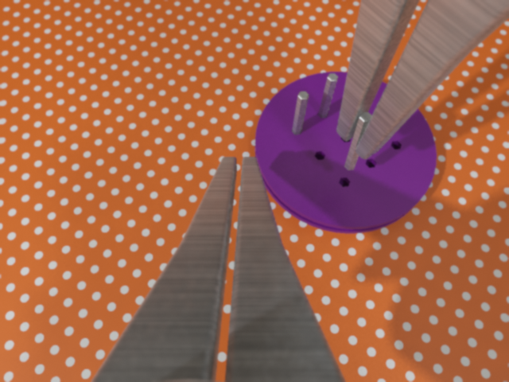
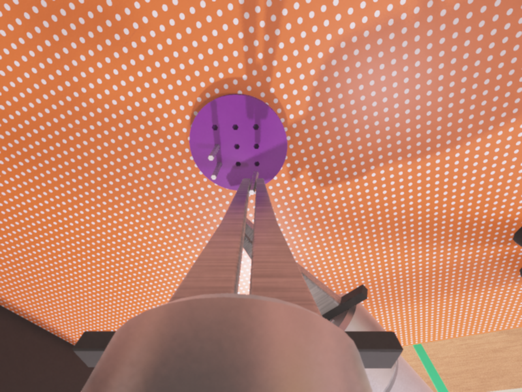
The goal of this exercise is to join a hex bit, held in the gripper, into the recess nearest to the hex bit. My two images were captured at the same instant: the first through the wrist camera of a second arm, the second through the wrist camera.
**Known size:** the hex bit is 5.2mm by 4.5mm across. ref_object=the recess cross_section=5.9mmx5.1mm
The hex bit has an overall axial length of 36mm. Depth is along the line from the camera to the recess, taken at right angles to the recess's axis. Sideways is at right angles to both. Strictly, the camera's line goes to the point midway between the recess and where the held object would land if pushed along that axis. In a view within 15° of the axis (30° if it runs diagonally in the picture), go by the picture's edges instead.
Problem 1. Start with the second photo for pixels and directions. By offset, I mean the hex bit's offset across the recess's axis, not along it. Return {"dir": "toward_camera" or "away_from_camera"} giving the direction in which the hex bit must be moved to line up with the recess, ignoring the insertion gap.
{"dir": "toward_camera"}
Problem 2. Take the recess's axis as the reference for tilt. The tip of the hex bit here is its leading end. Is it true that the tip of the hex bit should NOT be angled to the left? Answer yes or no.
no
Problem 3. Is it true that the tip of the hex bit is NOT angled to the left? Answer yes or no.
yes
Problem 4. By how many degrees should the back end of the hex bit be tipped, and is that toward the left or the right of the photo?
4.1°, toward the right.
